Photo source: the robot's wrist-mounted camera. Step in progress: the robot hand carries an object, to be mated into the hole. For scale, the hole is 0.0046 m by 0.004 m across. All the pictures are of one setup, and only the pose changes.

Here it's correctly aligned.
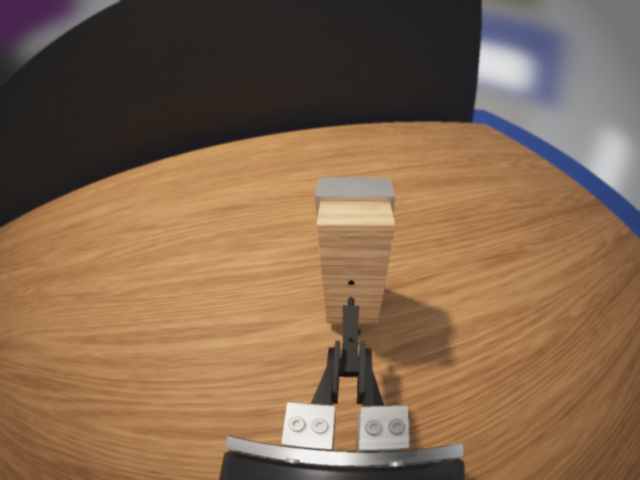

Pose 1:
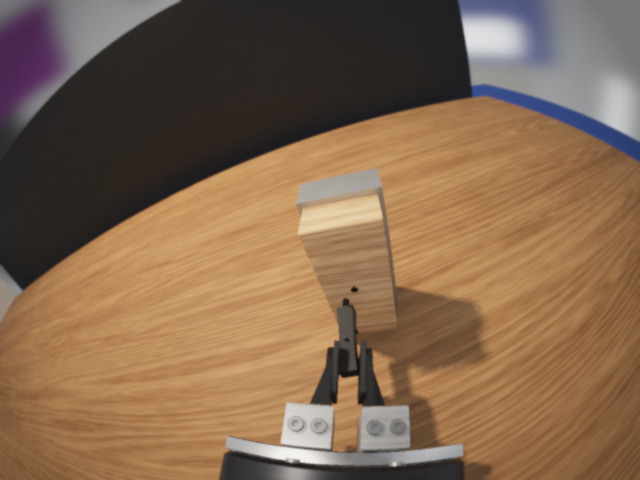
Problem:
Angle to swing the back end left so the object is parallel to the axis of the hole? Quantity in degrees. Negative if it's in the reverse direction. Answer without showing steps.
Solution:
2
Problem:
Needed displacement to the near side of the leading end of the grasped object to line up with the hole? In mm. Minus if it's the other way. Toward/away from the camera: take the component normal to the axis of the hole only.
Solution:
8

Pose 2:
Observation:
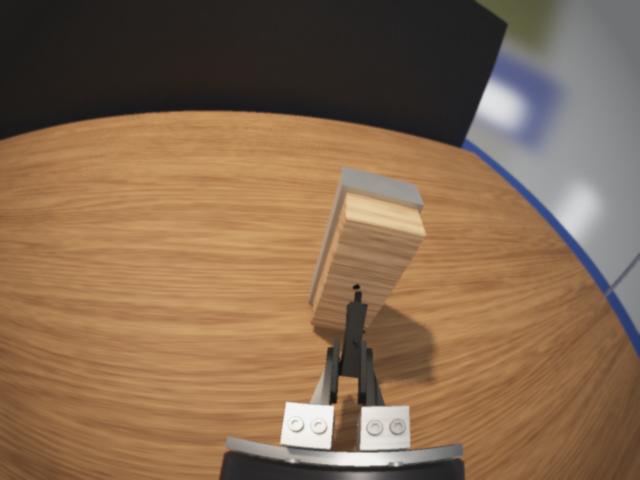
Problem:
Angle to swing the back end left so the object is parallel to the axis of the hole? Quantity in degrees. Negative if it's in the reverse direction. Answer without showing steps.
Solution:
-6
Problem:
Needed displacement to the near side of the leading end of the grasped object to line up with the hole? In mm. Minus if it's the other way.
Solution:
0

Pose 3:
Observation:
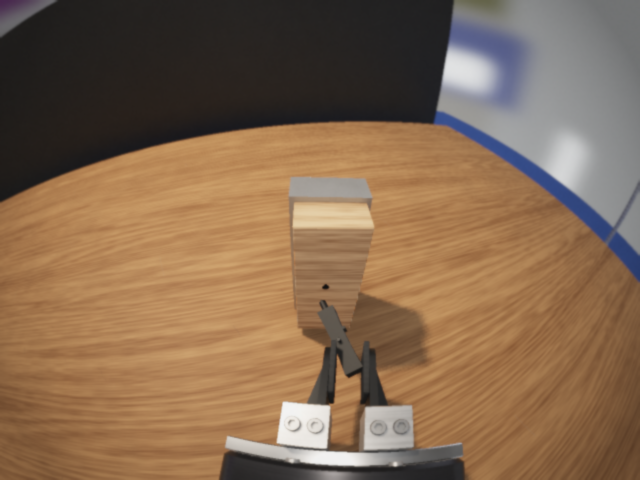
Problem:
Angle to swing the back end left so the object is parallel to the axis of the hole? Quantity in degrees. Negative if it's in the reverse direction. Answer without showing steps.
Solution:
18
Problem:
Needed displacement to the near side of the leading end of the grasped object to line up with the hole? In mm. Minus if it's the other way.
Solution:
2

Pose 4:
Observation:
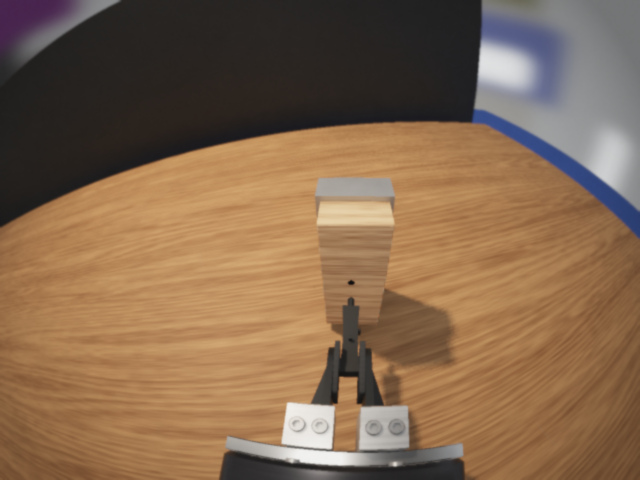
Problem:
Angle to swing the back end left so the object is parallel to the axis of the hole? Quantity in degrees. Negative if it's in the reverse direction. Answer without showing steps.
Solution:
0
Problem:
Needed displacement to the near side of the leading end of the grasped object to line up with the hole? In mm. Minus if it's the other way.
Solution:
0

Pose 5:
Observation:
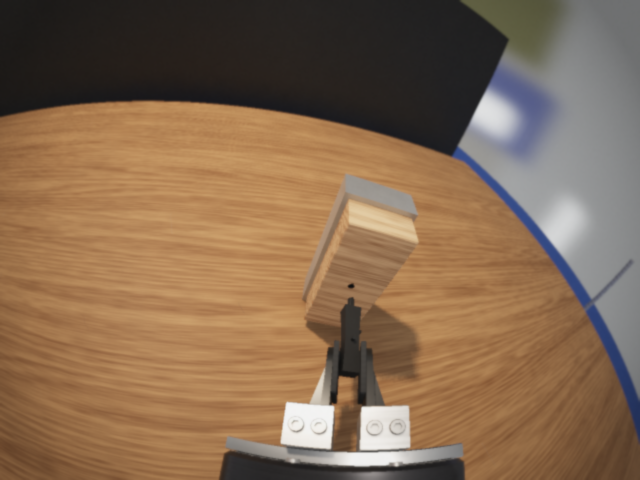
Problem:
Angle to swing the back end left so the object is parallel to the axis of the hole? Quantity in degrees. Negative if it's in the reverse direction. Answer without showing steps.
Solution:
0
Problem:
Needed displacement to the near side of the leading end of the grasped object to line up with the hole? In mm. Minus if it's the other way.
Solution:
0

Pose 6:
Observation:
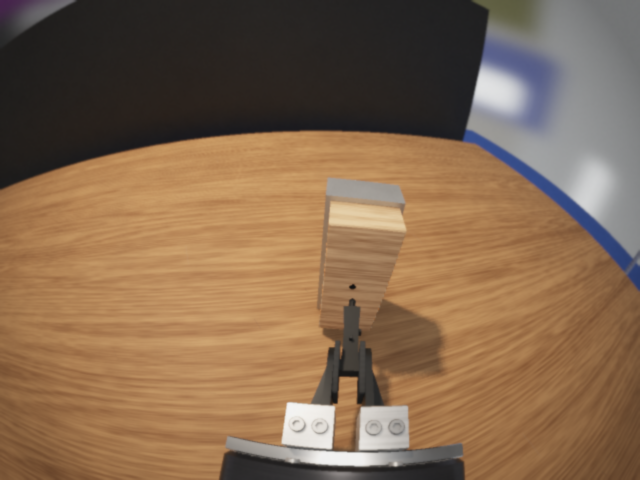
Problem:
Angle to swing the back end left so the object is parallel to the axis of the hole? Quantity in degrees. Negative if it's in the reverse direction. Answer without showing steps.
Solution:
-2
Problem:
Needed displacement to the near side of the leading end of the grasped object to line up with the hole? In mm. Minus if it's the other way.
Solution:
2

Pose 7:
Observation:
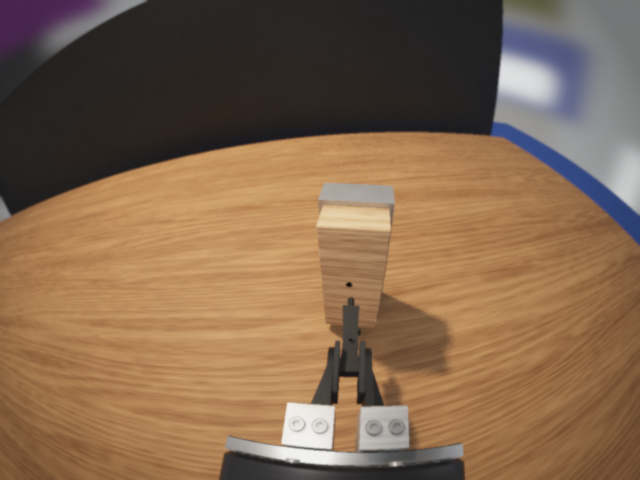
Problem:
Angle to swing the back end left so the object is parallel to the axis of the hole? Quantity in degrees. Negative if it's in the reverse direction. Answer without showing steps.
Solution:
5
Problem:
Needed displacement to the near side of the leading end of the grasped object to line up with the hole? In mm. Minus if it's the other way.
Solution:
-5
